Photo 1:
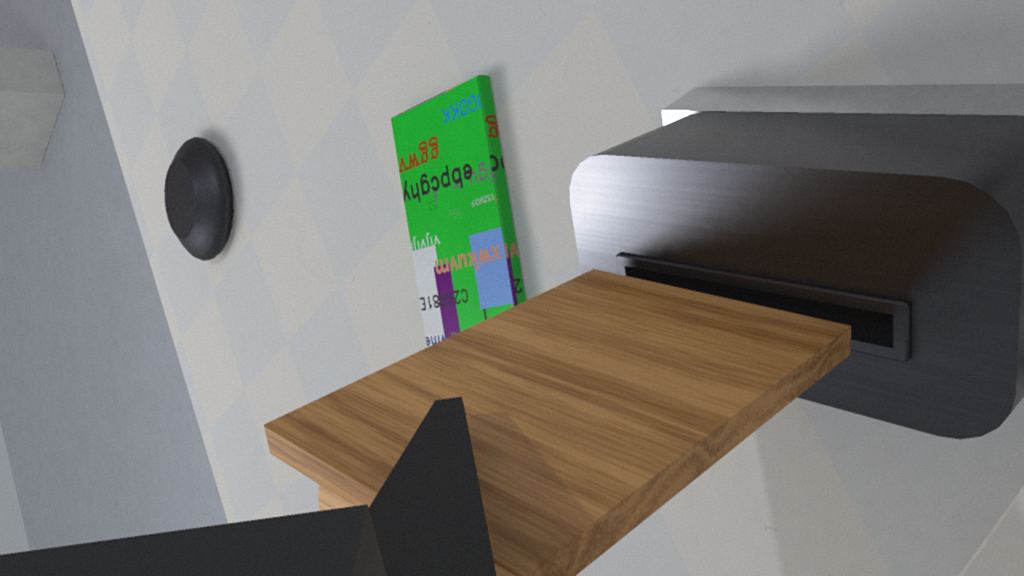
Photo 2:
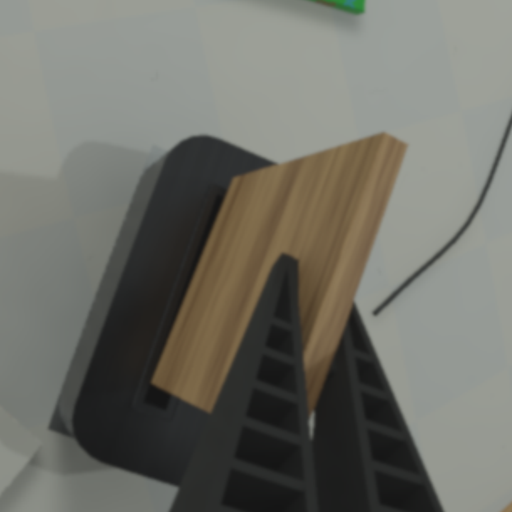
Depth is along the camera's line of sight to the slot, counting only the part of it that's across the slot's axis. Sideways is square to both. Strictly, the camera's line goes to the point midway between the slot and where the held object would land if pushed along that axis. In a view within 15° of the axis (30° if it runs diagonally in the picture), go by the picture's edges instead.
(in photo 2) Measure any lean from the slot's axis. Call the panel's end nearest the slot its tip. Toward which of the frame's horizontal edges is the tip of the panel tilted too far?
Toward the top edge
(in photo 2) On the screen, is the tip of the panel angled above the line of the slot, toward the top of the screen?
Yes
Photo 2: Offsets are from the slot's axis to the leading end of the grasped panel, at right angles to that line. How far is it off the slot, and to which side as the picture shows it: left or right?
1.6 mm to the right
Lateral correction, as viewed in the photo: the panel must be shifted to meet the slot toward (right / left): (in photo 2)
Left
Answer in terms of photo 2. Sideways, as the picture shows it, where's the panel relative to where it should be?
Too far right
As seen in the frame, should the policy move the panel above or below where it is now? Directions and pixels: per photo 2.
Below
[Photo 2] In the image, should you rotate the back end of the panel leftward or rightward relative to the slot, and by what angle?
Leftward, 3°
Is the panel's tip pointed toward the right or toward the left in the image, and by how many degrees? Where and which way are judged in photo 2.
Toward the left, 3°
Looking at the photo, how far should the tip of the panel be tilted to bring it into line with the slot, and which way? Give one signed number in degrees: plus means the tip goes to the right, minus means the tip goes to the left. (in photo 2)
3°
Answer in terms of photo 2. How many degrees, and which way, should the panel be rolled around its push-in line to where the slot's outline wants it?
2° counterclockwise.
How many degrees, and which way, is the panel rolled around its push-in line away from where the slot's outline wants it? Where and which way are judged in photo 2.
2° clockwise.
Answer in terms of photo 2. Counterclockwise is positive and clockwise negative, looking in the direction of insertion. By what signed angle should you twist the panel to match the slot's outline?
+2°
